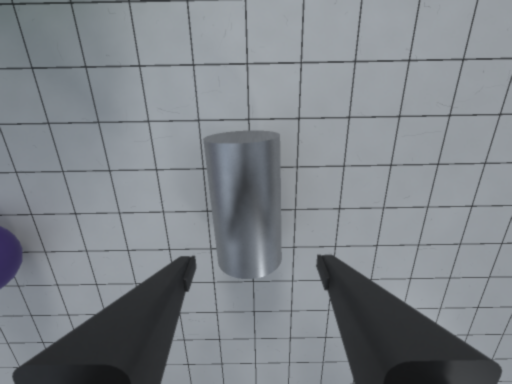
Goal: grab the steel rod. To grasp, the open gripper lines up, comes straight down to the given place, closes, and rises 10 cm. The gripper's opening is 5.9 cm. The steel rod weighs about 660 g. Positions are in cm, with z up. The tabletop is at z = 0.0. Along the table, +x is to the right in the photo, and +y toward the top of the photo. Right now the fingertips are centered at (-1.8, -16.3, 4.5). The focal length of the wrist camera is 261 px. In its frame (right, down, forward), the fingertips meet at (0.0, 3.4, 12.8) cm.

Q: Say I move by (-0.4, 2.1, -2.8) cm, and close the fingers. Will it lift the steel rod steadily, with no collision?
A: Yes

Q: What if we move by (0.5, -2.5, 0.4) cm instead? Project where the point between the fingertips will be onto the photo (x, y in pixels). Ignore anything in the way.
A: (265, 307)
